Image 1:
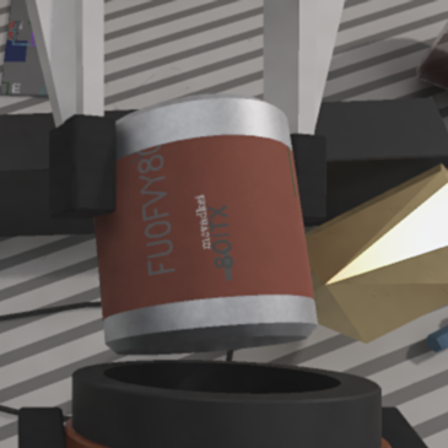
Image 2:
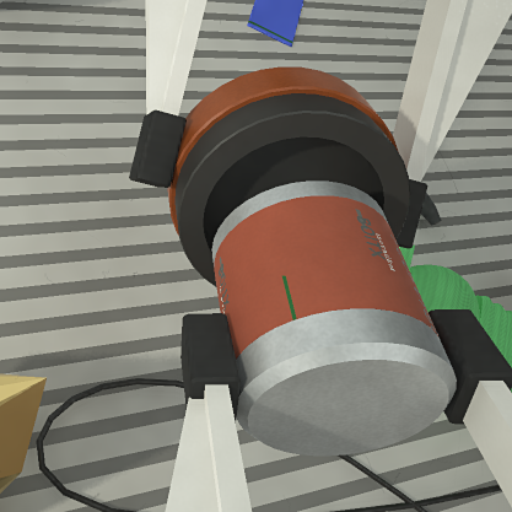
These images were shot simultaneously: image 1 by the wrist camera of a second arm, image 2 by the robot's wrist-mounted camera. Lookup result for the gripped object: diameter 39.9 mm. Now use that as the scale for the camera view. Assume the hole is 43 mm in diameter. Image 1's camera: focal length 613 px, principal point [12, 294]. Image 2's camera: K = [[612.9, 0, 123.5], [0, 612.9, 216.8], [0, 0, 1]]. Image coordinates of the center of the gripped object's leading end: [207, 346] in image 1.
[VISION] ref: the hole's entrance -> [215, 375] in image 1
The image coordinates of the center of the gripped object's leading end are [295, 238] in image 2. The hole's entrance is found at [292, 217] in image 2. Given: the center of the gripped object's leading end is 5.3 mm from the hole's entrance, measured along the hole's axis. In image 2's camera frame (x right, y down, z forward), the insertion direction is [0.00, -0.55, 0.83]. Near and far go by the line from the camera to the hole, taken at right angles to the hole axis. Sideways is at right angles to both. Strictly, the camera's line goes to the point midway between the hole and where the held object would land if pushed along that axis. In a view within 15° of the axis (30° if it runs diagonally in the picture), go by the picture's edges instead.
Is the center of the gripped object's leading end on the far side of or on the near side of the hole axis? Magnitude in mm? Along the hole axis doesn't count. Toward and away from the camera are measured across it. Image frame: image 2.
Far side, 2.2 mm
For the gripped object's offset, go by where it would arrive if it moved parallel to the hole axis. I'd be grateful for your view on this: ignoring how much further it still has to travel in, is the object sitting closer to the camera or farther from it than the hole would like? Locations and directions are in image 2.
farther
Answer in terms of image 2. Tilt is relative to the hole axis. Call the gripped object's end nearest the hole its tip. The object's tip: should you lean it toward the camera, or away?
away
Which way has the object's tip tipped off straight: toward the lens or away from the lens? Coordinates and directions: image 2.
Toward the lens, by 10°.
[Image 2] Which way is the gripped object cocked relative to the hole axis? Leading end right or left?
Right
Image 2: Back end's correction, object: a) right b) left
a
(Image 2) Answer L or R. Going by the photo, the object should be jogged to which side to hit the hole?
R
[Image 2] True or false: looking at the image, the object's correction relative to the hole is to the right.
True
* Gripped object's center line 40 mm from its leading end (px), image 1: [185, 155]
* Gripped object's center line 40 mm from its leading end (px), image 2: [339, 392]
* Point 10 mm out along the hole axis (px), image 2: [302, 242]
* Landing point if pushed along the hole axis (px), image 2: [290, 226]
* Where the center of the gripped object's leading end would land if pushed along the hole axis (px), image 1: [207, 373]
